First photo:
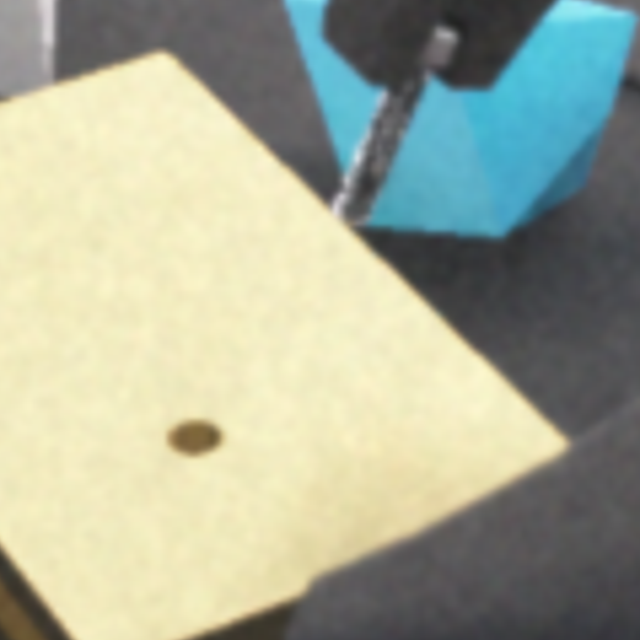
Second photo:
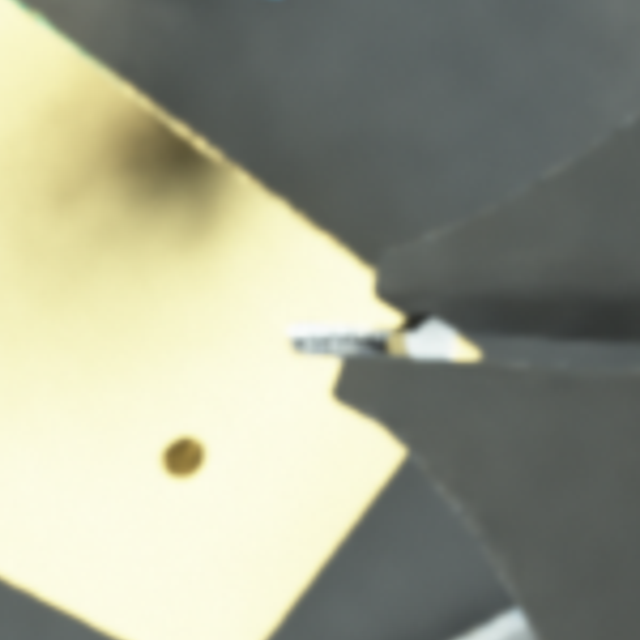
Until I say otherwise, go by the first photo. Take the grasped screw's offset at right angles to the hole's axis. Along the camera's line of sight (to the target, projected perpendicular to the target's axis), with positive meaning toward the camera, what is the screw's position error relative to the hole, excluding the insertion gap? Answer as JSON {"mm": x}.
{"mm": -11.2}
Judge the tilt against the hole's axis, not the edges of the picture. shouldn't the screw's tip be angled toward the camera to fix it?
no
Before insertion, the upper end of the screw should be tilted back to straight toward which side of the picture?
Left
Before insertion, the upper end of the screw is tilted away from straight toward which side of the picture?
Right
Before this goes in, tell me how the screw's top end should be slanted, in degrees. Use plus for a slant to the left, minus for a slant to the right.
+22.4°
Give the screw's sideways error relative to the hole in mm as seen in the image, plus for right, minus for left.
+12.6 mm
